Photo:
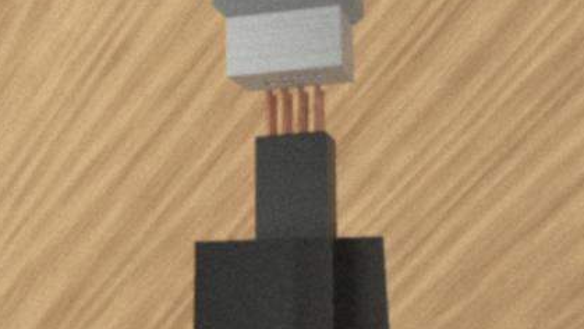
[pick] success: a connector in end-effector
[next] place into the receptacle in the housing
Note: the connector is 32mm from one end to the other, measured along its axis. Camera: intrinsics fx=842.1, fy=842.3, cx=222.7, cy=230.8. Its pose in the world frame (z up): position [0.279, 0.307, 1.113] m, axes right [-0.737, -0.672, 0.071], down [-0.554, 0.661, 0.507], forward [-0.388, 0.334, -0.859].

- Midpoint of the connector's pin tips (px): [295, 90]
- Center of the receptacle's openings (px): [292, 79]
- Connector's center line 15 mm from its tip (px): [295, 186]
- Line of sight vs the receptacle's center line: 77°
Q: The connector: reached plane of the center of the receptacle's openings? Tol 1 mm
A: Yes
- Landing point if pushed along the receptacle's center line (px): [295, 88]
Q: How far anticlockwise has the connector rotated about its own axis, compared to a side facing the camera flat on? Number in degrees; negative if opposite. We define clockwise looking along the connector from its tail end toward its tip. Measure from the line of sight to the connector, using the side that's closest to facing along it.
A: 15
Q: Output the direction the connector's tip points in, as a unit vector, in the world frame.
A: [0.49, -0.61, -0.62]
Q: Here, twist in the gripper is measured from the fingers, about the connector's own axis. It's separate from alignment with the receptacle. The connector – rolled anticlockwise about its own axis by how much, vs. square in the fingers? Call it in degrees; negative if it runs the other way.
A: -15
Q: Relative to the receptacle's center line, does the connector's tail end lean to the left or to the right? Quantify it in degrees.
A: Left, 1°
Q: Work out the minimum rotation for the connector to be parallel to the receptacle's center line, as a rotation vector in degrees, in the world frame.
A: [-3, -4, 2]
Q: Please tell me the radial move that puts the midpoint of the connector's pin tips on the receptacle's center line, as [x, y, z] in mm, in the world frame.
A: [3.3, -1.6, 5.2]
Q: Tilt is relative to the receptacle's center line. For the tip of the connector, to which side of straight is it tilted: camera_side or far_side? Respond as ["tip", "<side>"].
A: ["tip", "far_side"]
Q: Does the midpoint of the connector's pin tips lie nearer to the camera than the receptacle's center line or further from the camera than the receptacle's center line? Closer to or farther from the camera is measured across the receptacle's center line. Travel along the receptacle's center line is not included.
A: Further
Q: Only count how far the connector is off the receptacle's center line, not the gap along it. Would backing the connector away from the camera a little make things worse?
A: Yes
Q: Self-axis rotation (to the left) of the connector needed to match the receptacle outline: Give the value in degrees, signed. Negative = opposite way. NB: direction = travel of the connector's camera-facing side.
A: -2
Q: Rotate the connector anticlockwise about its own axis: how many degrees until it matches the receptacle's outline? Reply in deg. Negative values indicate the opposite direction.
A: -2
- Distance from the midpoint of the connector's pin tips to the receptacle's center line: 6 mm
